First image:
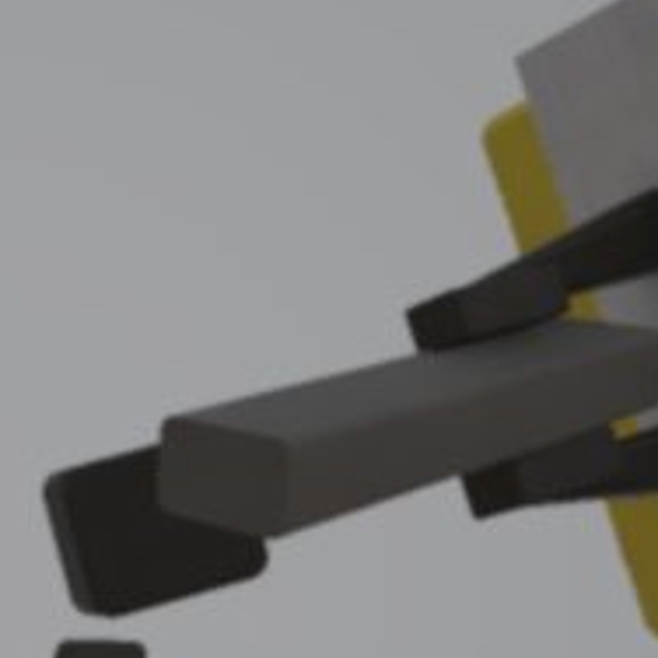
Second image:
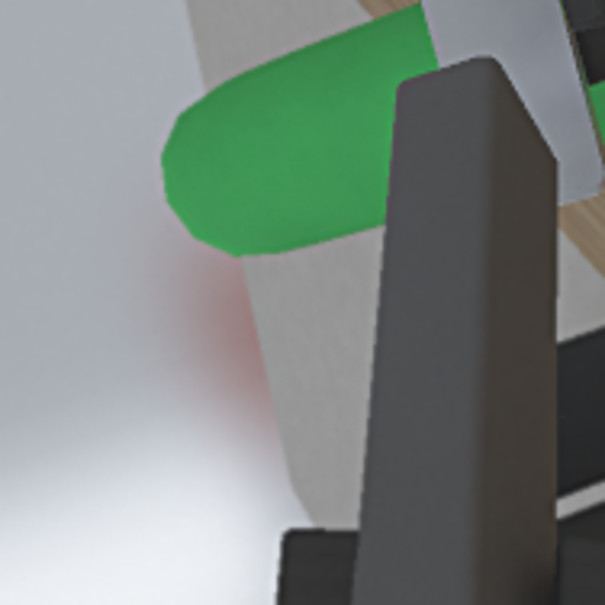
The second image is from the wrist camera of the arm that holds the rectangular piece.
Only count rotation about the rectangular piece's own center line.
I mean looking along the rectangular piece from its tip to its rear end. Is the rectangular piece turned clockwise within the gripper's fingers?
yes
